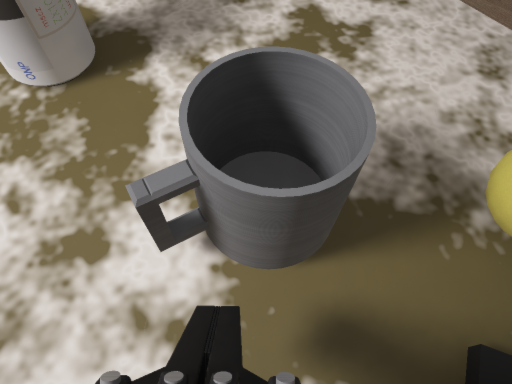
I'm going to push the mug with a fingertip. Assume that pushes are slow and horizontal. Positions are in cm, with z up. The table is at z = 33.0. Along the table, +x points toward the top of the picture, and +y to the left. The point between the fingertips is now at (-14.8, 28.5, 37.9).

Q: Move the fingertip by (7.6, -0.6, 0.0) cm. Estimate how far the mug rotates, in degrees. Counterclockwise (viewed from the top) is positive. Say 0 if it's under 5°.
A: -9

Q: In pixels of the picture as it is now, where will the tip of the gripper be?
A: (237, 172)

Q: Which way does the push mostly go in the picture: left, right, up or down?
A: up

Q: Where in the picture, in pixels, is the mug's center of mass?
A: (261, 178)
